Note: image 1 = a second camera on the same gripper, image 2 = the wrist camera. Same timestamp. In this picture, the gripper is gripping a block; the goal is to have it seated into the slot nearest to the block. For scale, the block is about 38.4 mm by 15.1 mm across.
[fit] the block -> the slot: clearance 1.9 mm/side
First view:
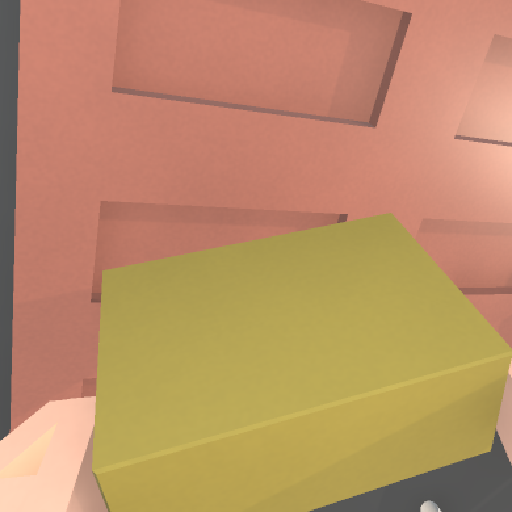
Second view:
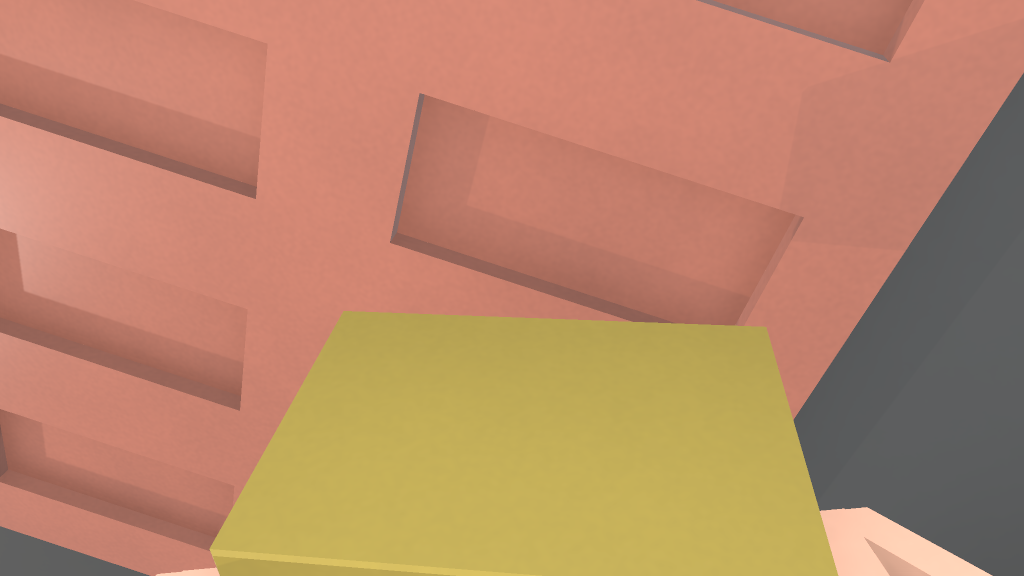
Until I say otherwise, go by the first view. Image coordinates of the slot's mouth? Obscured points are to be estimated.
(226, 256)
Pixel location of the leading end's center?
(260, 283)
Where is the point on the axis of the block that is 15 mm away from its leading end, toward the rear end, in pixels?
(289, 363)
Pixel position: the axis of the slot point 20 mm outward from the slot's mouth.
(257, 335)
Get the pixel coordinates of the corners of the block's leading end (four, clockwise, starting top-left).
(102, 269), (390, 211), (386, 295), (128, 357)
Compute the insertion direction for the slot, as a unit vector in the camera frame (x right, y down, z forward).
[-0.34, -0.46, 0.82]
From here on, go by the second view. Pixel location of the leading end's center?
(548, 381)
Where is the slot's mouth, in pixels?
(583, 230)
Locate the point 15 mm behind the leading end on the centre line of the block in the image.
(533, 502)
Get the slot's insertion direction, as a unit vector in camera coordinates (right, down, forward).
[0.17, -0.52, 0.84]
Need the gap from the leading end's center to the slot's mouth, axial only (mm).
18 mm
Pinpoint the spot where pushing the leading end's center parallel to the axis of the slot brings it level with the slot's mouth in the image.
(569, 285)
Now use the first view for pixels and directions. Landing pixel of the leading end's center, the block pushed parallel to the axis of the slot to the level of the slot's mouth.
(230, 219)
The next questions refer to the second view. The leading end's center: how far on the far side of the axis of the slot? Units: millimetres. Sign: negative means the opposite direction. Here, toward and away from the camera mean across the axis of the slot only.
+7
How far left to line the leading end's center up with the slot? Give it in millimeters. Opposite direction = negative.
0
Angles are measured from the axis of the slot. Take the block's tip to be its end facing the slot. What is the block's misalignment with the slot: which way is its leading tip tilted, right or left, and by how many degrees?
Left, 3 degrees
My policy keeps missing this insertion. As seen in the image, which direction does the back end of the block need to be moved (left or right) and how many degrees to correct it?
Left, 3 degrees
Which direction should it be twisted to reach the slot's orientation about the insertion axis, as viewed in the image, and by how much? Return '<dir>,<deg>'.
clockwise,17
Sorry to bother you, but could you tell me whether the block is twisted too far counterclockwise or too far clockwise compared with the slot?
Counterclockwise
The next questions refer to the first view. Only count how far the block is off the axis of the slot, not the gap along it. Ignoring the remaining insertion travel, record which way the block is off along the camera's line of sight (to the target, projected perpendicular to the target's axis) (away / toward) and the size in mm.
Toward, 7 mm
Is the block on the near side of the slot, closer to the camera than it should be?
Yes
